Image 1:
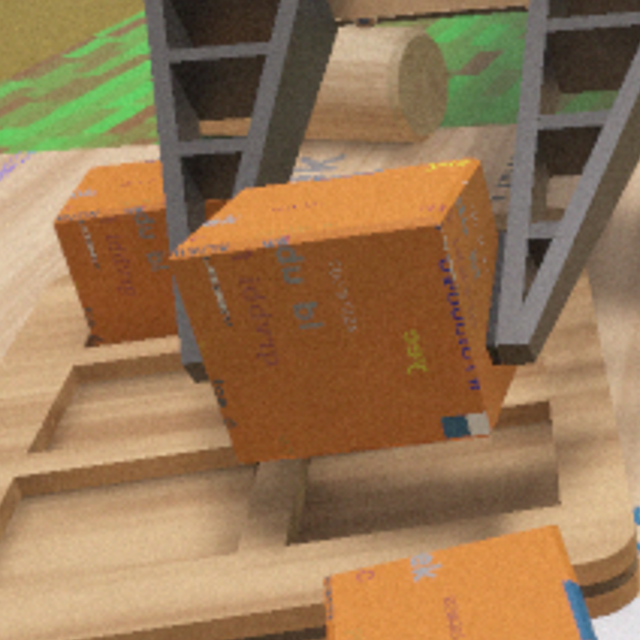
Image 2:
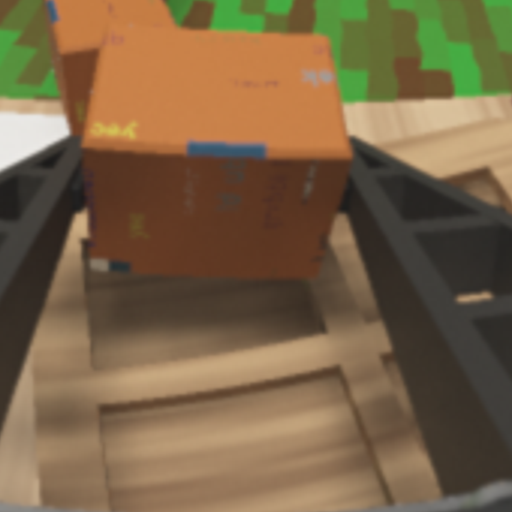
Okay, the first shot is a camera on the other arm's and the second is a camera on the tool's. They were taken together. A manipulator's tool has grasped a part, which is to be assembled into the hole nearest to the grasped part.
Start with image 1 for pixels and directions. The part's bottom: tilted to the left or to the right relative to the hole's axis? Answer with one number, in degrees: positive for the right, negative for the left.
3

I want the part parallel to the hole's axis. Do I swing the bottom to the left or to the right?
Left

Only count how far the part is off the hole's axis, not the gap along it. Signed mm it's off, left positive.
3.5 mm

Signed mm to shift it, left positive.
-3.5 mm

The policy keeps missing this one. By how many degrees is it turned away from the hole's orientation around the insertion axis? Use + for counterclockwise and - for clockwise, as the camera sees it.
-11°

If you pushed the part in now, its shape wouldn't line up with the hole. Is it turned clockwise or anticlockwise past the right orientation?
It's turned clockwise past it.

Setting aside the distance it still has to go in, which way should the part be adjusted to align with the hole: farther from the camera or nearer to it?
Farther

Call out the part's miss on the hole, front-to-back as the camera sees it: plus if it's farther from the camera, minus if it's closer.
-4.5 mm

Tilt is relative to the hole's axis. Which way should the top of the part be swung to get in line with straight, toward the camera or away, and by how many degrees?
Toward the camera, 5°

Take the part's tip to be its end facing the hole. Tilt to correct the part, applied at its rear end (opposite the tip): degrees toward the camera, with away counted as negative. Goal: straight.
5°
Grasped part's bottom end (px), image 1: (389, 408)
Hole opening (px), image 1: (426, 468)
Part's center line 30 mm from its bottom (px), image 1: (336, 220)
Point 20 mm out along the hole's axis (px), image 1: (402, 359)
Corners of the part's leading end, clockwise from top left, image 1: (304, 383), (518, 358), (487, 437), (248, 463)
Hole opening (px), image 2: (196, 286)
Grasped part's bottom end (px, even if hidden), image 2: (205, 216)
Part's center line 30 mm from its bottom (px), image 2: (217, 97)
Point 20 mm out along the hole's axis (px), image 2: (193, 218)
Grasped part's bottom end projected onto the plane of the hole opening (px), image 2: (206, 265)
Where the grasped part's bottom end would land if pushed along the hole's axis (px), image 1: (408, 487)

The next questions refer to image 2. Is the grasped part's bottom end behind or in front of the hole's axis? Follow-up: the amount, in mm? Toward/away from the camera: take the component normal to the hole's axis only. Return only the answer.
Behind, 5.3 mm

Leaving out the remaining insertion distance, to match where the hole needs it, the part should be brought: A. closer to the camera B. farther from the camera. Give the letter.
A
